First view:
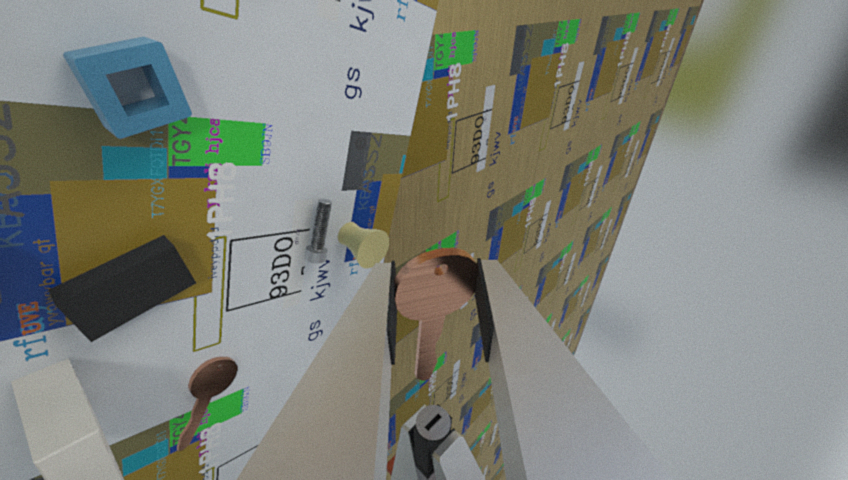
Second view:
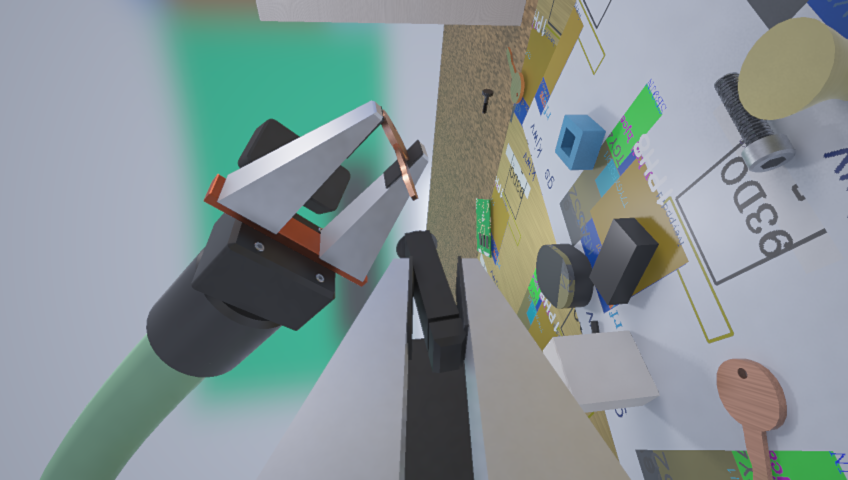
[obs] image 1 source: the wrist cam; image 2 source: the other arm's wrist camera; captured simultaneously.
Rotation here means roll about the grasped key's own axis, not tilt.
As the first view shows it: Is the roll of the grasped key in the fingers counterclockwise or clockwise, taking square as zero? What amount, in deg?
Counterclockwise, 18°
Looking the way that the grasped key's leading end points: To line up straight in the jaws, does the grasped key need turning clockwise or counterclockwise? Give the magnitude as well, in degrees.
Clockwise, 18°
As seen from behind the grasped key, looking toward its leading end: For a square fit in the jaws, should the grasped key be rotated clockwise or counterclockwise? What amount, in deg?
Clockwise, 18°
